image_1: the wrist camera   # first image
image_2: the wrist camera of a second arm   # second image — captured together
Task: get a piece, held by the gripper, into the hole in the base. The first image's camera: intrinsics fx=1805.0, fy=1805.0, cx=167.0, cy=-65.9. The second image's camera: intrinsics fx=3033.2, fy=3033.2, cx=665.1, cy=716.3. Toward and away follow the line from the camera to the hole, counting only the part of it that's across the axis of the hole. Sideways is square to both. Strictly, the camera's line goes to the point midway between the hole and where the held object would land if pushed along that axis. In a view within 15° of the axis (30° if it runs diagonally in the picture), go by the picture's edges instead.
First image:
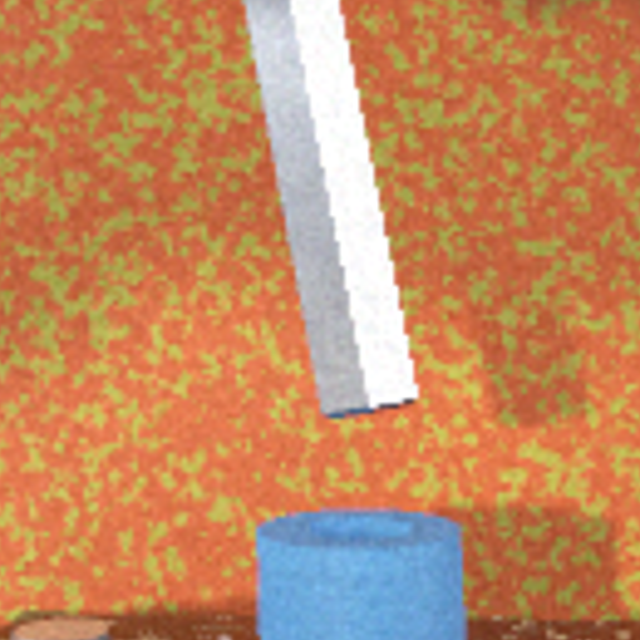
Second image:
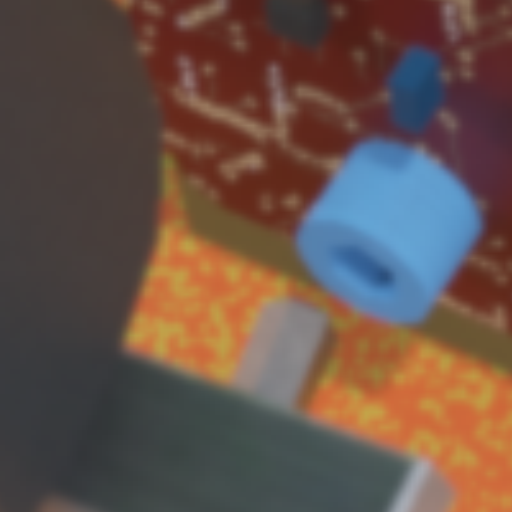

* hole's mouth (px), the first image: (357, 528)
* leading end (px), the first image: (369, 412)
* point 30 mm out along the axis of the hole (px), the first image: (342, 118)
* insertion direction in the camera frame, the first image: [0.02, 0.99, -0.13]
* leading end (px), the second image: (303, 316)
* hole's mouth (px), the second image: (362, 272)
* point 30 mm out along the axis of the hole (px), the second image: (205, 502)
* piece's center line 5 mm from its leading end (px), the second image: (285, 359)
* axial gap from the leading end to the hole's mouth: 8.7 mm
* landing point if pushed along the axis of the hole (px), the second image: (348, 251)
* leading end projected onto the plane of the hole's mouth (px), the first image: (374, 535)
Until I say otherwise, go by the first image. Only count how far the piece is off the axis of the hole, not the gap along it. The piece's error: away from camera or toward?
Toward the camera.
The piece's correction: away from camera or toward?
Away from the camera.
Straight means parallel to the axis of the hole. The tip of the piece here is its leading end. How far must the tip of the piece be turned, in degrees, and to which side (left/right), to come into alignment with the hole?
9 degrees, left
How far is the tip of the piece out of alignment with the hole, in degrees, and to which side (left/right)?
9 degrees, right
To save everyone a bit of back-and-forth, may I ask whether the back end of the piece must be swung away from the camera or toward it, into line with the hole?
Toward
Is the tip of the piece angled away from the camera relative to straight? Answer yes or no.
no
